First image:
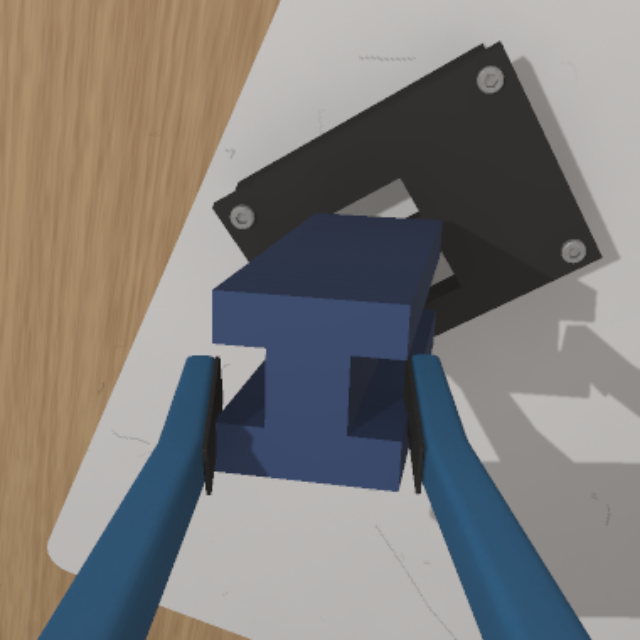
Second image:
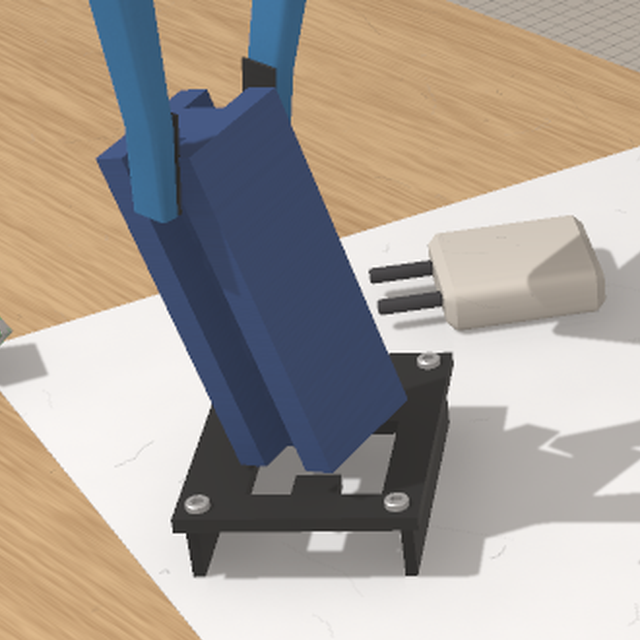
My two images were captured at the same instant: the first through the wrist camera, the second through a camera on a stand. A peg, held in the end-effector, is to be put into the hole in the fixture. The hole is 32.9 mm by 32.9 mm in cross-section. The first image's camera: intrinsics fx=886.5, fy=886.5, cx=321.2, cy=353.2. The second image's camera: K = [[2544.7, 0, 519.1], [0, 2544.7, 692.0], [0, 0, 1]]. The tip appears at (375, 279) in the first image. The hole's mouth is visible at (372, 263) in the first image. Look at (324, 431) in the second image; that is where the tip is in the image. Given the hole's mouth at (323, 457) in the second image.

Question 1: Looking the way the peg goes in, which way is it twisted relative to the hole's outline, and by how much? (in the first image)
Clockwise, 31°

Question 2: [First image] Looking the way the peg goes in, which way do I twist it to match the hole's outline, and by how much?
Counterclockwise, 31°

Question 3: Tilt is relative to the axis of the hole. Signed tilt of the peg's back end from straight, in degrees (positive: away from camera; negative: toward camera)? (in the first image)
-13°

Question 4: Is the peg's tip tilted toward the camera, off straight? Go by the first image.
No.

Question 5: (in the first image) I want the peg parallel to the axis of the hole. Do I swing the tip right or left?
left

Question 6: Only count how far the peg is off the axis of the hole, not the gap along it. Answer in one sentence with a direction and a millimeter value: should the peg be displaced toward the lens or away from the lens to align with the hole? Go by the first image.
It should be displaced 0.8 mm toward the lens.

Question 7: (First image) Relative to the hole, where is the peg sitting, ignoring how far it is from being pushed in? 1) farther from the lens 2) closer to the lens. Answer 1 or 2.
1
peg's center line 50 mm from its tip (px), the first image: (341, 334)
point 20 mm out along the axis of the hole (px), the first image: (372, 300)
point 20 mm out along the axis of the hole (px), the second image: (313, 385)
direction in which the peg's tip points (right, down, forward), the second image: [0.33, 0.77, 0.55]
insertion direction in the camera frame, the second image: [0.07, 0.80, 0.60]
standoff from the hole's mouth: 7.1 mm
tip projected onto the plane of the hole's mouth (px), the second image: (327, 457)
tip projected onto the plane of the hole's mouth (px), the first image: (375, 266)

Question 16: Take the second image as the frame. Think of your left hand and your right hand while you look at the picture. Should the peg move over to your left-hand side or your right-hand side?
It should move over to the left-hand side.

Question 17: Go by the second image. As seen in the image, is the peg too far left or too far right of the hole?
Too far right
